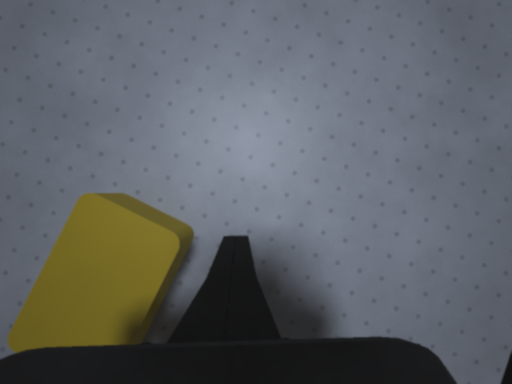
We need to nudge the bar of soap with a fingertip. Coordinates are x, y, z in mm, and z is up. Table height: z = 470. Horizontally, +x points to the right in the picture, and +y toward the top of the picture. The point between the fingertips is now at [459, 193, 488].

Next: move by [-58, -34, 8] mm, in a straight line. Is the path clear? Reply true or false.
false

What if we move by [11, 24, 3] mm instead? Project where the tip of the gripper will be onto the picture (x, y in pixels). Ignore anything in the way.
[256, 197]

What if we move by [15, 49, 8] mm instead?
[264, 149]

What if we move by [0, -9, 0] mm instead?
[236, 256]

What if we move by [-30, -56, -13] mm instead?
[188, 328]

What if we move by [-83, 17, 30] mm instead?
[28, 214]

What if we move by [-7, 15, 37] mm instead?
[211, 222]
